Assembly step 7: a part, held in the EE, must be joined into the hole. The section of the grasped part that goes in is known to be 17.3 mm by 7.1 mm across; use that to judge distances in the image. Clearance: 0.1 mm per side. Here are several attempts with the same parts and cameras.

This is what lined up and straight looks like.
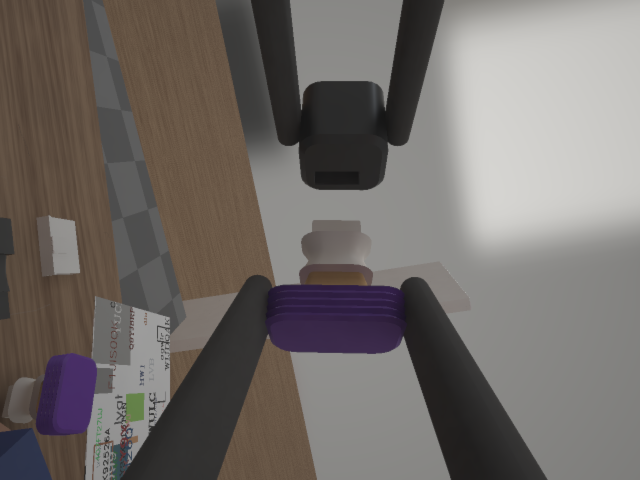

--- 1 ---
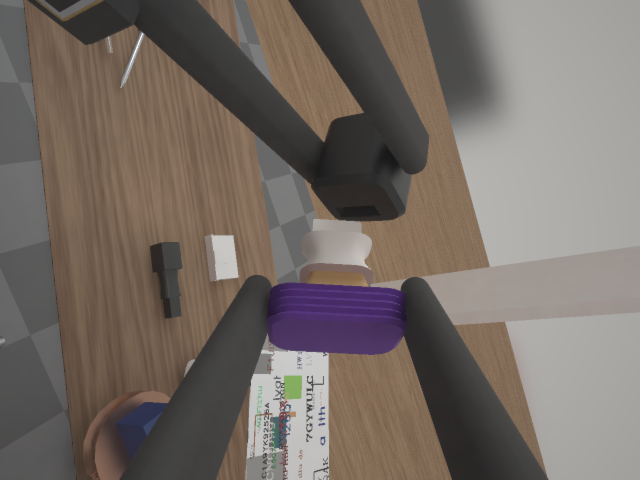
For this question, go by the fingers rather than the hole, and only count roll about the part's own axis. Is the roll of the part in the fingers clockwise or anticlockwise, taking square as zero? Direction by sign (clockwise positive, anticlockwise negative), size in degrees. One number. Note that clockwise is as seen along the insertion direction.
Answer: +5.0
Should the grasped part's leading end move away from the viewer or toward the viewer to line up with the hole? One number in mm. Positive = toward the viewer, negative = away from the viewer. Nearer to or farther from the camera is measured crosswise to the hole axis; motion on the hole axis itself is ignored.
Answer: -10.3
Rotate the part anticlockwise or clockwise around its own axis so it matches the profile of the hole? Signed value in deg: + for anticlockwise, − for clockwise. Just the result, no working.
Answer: +30.5
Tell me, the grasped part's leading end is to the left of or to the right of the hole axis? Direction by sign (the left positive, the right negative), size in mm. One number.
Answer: +6.4

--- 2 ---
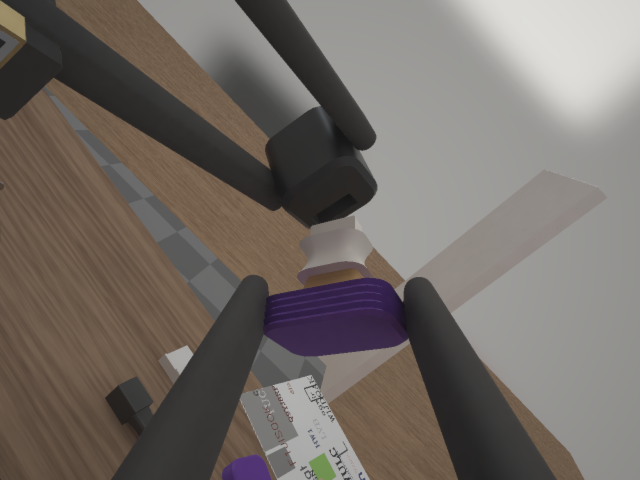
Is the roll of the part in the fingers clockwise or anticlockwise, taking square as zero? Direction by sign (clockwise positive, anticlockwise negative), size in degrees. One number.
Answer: -23.4
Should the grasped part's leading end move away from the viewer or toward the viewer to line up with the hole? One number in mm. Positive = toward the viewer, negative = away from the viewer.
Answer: -4.5
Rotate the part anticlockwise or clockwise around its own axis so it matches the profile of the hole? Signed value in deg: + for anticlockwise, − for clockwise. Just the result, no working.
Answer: +6.2
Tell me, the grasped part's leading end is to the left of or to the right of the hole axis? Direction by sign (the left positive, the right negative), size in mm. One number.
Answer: +1.6

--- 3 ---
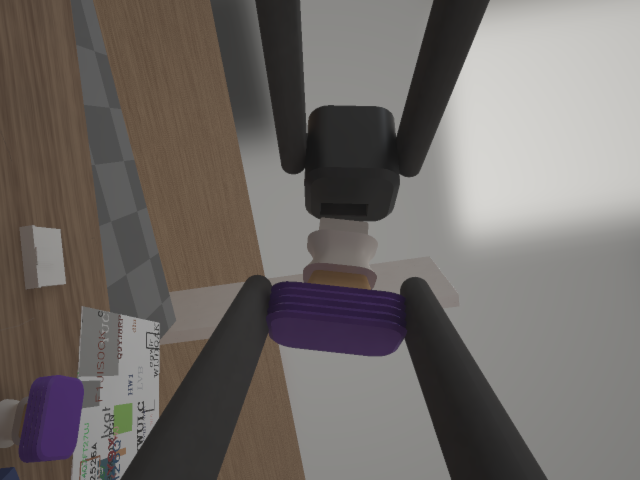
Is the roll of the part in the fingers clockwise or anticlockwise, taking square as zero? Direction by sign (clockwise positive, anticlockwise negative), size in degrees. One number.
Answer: +3.9
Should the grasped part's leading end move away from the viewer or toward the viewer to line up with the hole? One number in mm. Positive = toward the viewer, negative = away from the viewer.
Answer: 0.0
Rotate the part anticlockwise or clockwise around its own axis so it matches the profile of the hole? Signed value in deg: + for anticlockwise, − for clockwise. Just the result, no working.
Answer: +2.0
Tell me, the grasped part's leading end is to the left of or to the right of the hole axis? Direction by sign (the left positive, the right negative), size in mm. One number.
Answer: 0.0

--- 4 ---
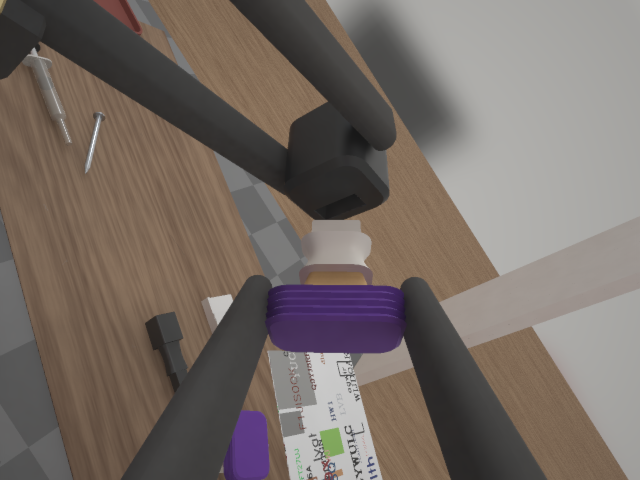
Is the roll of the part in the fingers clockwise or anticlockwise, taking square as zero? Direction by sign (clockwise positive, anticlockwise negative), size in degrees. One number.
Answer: -0.7
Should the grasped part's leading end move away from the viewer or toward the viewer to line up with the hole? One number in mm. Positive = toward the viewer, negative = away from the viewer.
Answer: +1.9
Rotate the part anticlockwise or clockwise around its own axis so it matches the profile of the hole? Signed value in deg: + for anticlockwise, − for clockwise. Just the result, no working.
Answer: +33.3
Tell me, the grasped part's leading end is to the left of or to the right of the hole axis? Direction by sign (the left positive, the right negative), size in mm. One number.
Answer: +1.2

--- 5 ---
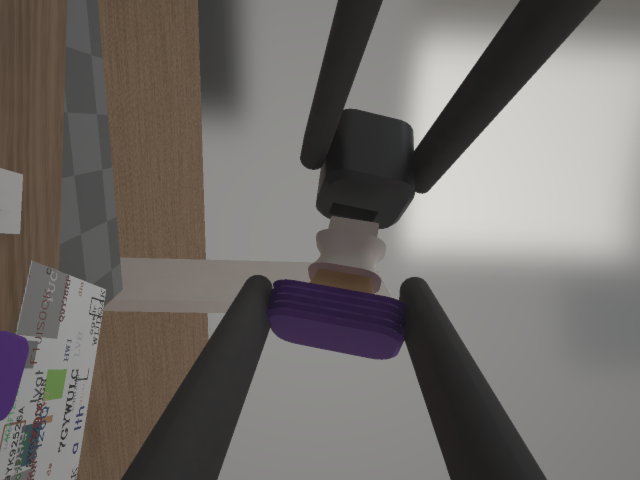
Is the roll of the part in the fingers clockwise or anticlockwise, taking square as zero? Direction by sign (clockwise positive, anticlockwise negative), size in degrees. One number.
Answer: -0.3
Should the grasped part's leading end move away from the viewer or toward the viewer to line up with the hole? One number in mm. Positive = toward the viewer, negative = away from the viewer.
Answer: -4.8
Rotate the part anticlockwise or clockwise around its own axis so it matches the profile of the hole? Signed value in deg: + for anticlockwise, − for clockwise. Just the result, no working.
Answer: -13.4
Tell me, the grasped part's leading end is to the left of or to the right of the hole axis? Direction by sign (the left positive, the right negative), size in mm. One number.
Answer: -1.0

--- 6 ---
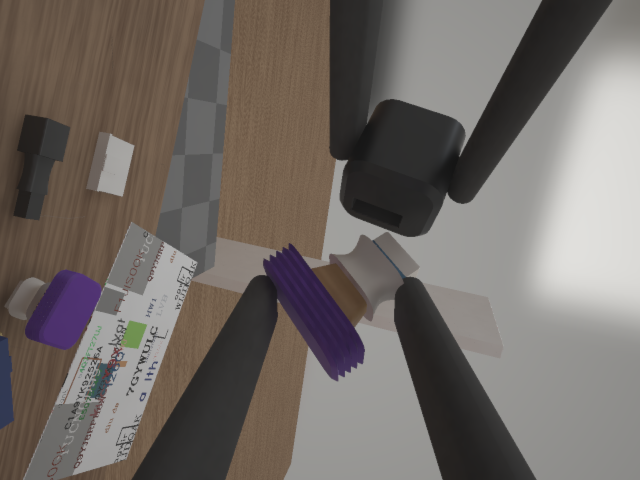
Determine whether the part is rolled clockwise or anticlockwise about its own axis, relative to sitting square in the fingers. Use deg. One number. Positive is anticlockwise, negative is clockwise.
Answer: +2.7
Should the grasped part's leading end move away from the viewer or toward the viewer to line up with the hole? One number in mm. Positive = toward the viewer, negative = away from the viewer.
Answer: +5.8
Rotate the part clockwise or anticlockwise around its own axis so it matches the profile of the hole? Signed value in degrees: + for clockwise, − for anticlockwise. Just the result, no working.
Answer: +4.9
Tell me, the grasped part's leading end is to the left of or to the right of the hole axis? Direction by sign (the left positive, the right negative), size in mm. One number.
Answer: -13.6

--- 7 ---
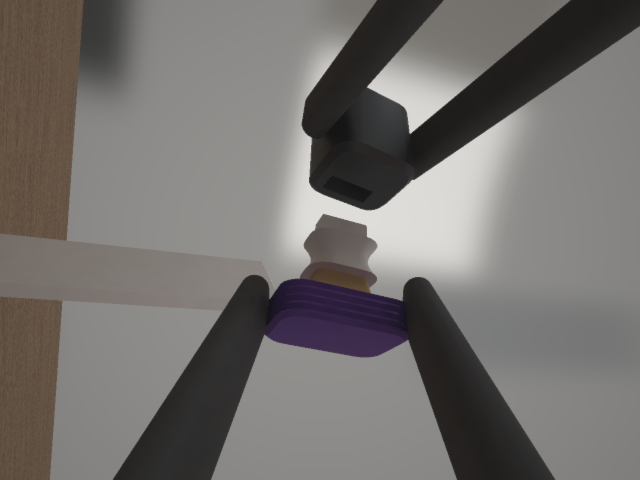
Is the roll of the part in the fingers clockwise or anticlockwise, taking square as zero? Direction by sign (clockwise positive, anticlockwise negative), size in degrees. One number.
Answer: +21.5
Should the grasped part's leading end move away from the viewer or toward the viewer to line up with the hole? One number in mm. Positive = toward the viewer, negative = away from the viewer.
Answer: +4.1
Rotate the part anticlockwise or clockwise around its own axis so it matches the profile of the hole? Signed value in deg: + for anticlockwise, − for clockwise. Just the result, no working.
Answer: -8.5
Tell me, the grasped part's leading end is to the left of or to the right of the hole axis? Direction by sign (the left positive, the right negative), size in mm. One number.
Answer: +2.3
